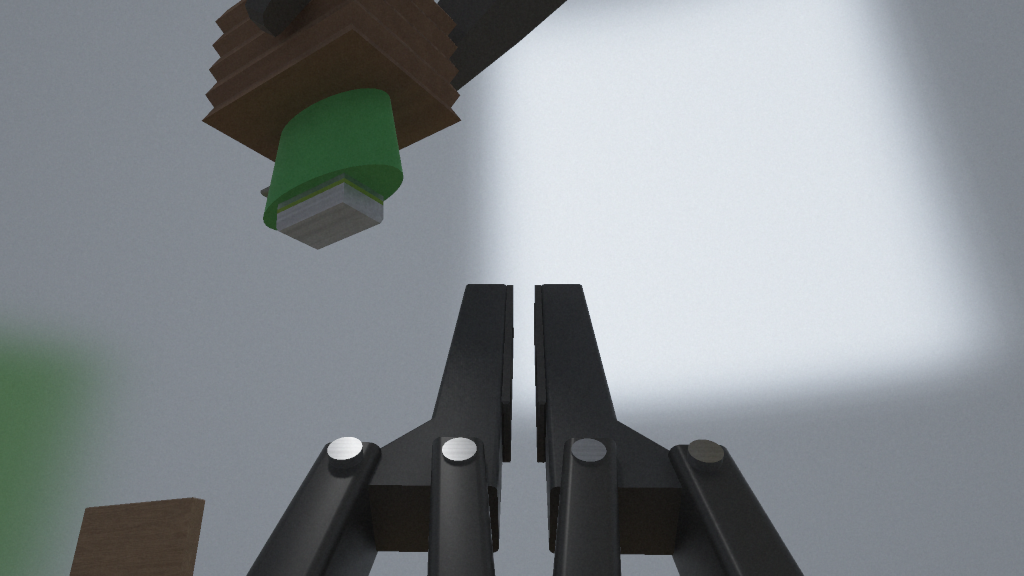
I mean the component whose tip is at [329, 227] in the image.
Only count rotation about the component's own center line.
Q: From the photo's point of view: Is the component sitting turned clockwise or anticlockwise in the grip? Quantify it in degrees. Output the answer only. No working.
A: anticlockwise, 11°
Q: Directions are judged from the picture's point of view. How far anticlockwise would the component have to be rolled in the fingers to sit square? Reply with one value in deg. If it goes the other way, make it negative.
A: -11
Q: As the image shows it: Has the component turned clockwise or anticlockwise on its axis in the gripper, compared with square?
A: anticlockwise
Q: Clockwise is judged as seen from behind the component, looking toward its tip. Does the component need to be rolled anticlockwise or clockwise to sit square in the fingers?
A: anticlockwise
